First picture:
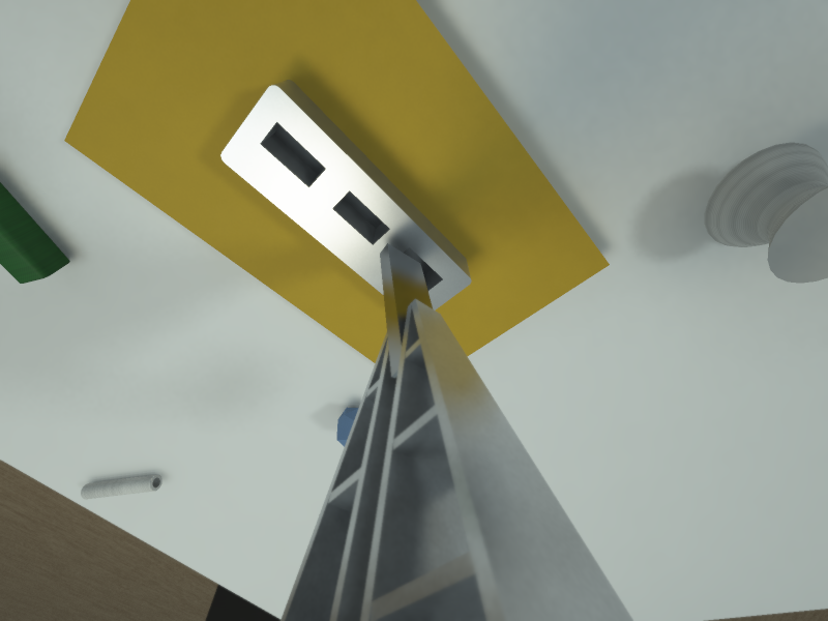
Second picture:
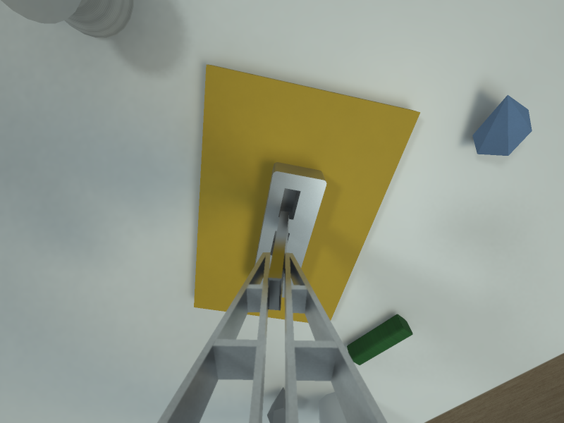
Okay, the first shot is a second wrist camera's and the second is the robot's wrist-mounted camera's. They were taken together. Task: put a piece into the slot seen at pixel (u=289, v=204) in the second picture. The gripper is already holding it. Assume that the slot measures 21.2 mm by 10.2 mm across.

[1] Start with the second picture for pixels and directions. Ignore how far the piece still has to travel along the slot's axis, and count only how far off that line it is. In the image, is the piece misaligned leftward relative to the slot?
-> Yes
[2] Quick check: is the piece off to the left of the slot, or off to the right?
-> It's off to the left.
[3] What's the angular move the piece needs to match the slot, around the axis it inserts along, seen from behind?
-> 10 degrees clockwise
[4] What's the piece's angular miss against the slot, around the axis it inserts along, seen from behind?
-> 10 degrees counterclockwise
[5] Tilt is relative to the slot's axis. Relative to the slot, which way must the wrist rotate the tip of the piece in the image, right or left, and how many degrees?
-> Left, 4 degrees
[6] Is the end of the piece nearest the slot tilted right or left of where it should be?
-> right
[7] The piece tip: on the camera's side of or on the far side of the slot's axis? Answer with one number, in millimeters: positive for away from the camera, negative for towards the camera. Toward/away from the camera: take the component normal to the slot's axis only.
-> 10.7
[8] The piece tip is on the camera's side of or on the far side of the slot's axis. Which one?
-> Far side
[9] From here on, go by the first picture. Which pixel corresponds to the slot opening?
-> (418, 270)
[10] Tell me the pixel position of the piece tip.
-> (400, 257)
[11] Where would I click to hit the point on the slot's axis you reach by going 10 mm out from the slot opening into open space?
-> (418, 283)
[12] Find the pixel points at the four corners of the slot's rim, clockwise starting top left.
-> (391, 262), (409, 247), (443, 279), (425, 292)
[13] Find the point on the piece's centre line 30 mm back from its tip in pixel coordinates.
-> (408, 299)
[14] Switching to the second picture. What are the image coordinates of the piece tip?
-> (284, 222)
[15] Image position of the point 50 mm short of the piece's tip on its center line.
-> (278, 268)
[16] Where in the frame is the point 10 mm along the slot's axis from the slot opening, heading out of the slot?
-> (289, 212)
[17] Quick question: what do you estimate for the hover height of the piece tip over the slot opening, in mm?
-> 4.4 mm
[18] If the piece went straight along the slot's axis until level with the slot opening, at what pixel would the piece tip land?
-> (284, 219)
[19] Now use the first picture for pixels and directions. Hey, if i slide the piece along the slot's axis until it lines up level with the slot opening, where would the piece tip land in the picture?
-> (400, 252)
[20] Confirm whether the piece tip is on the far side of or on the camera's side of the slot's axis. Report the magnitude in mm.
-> Camera's side, 8.5 mm
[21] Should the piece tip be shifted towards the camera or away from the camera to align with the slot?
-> Away
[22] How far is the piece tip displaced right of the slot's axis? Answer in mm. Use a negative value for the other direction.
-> -7.4
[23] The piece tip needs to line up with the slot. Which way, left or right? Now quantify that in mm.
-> Right, 7.4 mm
